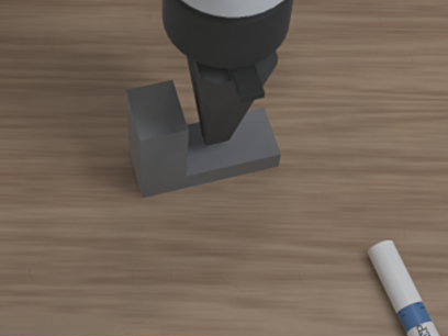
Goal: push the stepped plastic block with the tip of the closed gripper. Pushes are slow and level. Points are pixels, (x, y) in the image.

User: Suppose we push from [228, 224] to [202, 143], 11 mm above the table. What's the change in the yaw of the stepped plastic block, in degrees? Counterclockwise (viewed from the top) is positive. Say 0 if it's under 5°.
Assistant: 32
